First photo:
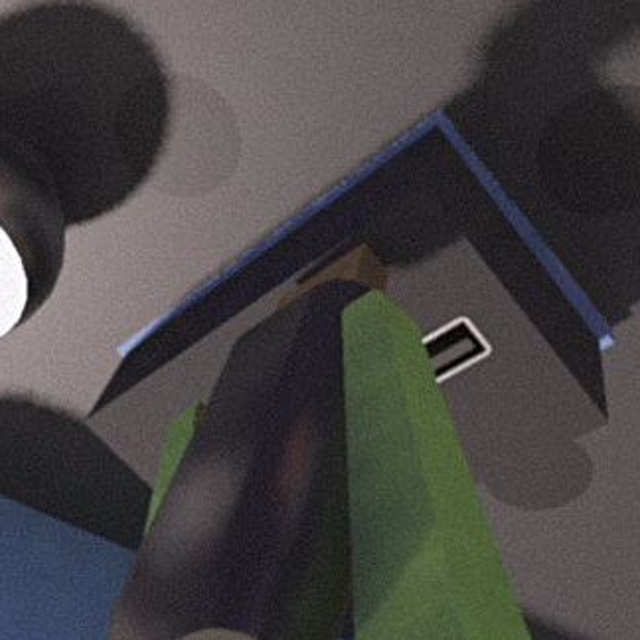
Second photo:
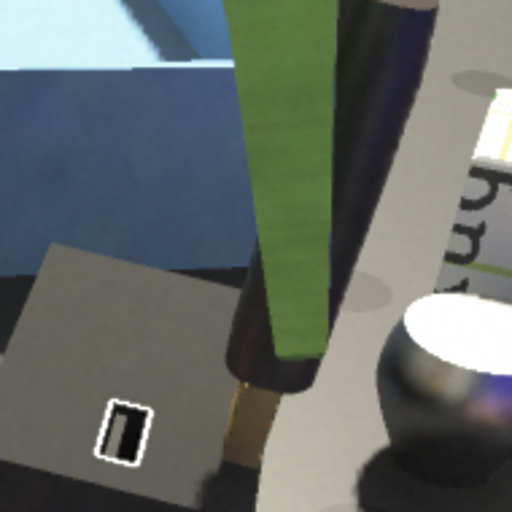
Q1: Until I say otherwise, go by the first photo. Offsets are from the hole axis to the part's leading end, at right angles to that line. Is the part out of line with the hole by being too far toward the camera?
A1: Yes
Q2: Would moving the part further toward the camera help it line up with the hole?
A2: No
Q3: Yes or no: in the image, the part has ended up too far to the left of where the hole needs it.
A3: Yes
